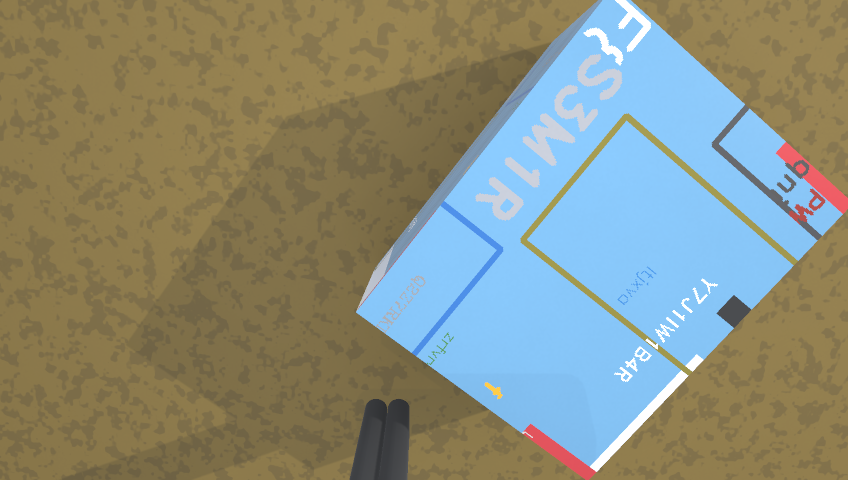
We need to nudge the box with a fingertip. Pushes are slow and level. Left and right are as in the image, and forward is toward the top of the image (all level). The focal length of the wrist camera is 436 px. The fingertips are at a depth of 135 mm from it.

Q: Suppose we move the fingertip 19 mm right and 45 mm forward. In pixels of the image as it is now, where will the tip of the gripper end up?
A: [449, 274]

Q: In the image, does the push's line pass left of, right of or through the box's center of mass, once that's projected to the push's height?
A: Left of it

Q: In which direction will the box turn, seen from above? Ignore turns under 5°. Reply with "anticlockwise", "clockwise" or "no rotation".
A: clockwise

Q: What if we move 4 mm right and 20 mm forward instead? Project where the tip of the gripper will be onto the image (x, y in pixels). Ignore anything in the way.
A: [399, 355]

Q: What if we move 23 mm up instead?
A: [381, 467]

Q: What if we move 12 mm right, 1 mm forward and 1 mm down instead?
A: [428, 409]

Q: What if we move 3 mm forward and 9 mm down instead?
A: [389, 392]
